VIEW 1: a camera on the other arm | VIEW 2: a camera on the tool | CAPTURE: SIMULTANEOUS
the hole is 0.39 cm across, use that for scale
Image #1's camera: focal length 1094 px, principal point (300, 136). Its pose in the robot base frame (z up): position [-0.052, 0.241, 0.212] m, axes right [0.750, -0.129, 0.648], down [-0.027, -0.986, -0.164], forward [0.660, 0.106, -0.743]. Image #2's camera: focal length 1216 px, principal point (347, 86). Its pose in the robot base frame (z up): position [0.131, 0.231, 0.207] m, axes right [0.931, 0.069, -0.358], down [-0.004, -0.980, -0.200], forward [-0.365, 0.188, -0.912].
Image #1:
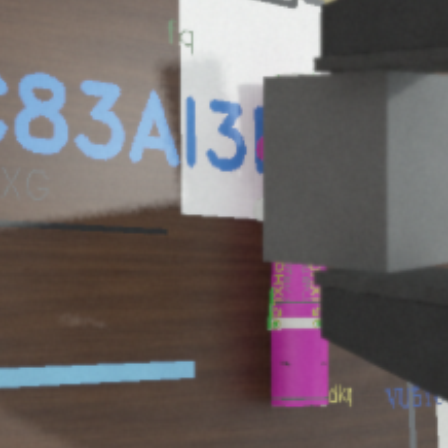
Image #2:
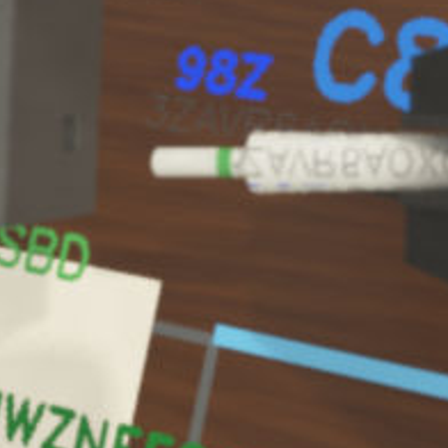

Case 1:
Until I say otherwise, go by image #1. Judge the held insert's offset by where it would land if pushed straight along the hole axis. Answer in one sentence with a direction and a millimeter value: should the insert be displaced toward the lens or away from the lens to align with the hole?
It should be displaced 24.4 mm toward the lens.
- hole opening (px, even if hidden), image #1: (386, 191)
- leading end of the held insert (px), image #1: (260, 209)
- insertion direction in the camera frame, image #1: [-0.63, 0.00, -0.77]
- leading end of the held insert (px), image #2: (157, 162)
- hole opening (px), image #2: (70, 133)
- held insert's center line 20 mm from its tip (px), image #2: (316, 162)
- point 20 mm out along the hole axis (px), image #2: (259, 140)
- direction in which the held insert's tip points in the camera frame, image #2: [-0.97, 0.02, 0.23]
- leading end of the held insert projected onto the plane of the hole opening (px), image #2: (155, 162)
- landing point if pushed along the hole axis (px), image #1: (259, 210)
